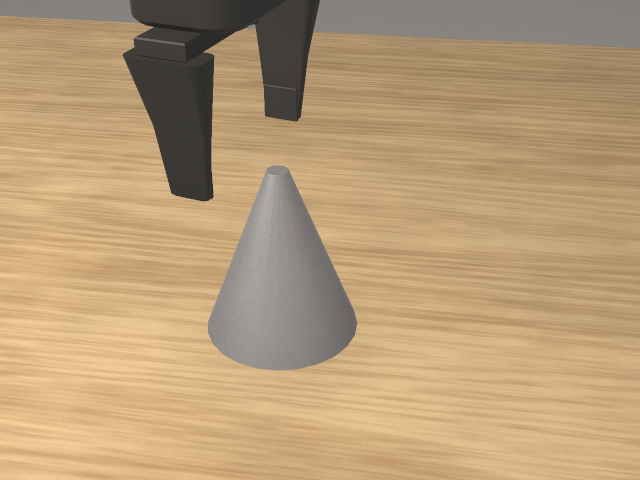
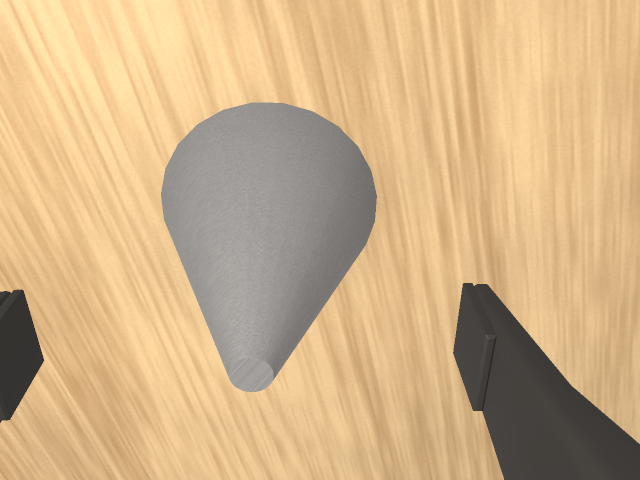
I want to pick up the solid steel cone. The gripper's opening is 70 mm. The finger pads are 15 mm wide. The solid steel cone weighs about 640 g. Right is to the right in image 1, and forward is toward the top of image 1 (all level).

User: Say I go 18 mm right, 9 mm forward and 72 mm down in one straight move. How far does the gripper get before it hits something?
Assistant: About 56 mm
